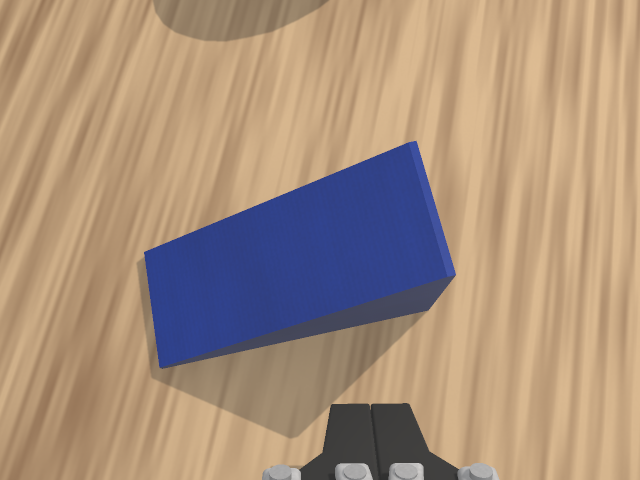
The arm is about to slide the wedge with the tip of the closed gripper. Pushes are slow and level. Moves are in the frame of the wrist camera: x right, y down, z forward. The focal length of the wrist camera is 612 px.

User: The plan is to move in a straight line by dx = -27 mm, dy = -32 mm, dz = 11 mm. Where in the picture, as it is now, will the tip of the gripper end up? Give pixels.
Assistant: (267, 290)

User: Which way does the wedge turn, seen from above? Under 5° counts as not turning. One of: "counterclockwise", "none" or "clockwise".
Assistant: clockwise

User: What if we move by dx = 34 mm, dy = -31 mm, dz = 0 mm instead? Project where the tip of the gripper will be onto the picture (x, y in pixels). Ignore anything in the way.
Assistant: (504, 298)

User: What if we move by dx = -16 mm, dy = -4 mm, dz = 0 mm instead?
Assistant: (304, 404)
